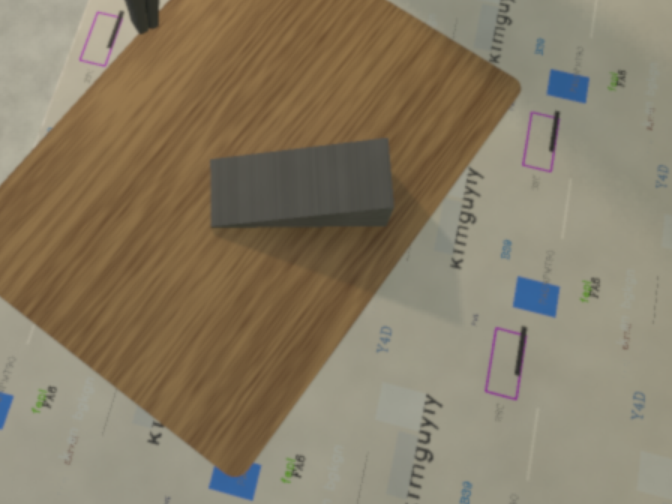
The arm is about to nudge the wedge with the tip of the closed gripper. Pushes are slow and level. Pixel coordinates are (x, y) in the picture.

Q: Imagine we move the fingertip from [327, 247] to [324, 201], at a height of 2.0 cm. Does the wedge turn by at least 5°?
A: No
